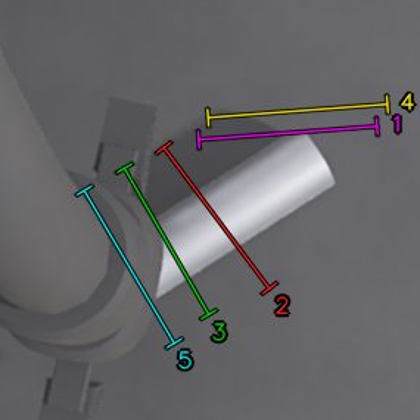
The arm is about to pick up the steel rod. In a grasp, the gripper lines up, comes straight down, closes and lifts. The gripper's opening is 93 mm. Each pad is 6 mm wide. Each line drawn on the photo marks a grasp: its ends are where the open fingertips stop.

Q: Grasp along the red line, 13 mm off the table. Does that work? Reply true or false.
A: true
